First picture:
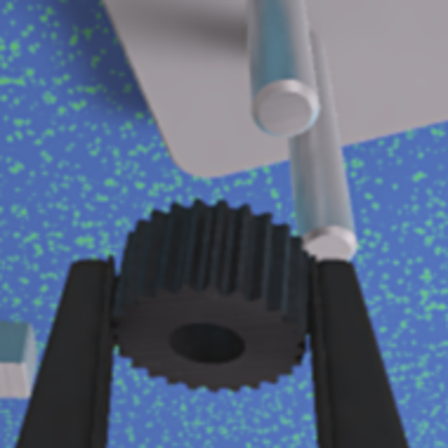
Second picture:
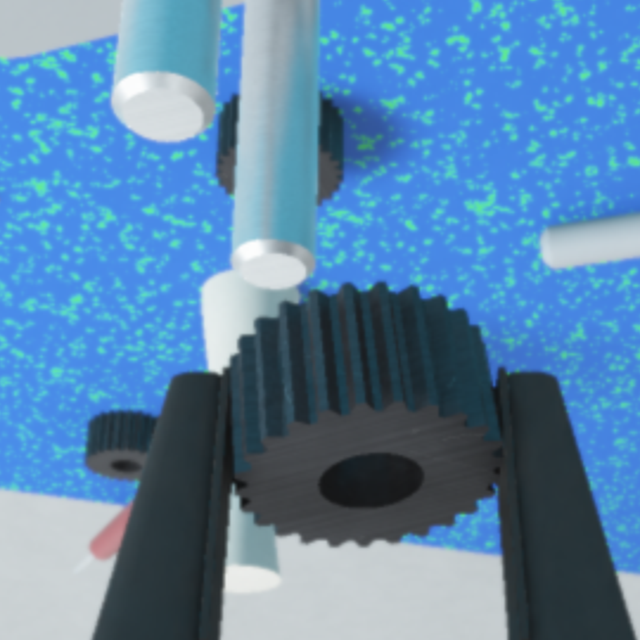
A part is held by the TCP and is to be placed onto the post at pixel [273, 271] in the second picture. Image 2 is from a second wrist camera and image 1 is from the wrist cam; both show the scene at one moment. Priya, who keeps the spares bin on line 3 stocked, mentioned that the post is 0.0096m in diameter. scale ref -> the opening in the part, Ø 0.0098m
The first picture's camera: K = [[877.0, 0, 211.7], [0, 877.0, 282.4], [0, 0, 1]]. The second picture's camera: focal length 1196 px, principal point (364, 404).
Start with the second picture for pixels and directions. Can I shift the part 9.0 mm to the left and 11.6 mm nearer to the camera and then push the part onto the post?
No. That move goes the wrong way. Swing the part's tail end 5° to the left and 9° further from the camera, pivoting on its leading end. Move the part 9.0 mm to the left and 11.6 mm further from the camera. Then guide it straight on.
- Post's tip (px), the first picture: (285, 113)
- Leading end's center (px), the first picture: (216, 260)
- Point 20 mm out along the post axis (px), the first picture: (294, 206)
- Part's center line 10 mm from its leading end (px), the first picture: (209, 322)
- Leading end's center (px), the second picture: (357, 366)
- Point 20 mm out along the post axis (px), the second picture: (267, 431)
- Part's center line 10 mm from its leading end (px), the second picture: (367, 451)
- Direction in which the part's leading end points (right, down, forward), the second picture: [-0.10, -0.81, 0.57]
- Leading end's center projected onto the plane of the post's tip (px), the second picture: (357, 213)
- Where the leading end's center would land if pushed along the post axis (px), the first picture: (216, 176)

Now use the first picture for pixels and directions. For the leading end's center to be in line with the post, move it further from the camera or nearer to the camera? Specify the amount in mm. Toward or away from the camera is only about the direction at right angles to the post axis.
Nearer, 10.5 mm

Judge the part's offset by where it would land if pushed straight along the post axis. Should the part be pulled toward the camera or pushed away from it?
pulled
